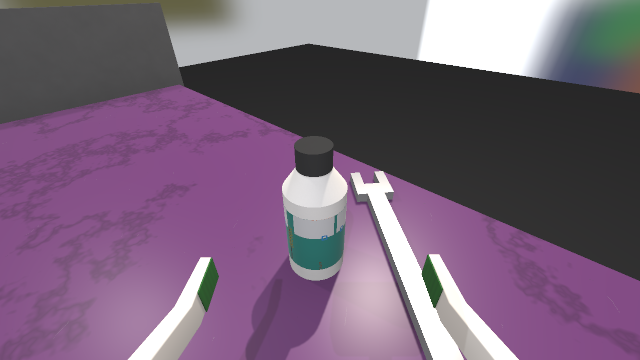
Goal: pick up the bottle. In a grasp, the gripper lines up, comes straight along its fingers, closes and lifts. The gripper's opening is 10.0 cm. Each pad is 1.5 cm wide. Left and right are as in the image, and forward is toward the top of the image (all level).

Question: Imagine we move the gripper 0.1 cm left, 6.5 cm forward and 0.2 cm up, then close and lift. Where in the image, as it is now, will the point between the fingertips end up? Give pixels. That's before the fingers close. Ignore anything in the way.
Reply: (319, 183)

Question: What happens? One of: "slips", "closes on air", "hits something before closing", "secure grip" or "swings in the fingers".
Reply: closes on air
